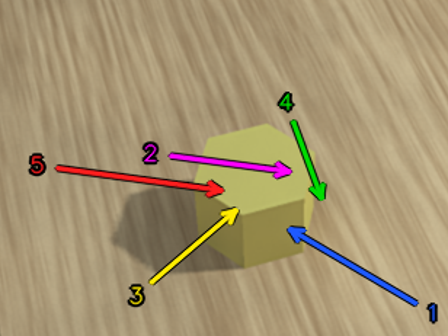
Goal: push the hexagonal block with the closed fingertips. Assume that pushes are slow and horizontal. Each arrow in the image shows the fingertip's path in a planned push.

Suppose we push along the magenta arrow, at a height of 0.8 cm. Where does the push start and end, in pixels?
From [171, 155] to [288, 171]

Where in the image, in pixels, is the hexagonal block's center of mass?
[255, 195]

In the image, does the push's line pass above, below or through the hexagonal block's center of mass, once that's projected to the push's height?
Above it

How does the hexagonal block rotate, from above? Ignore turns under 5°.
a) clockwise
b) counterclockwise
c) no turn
a
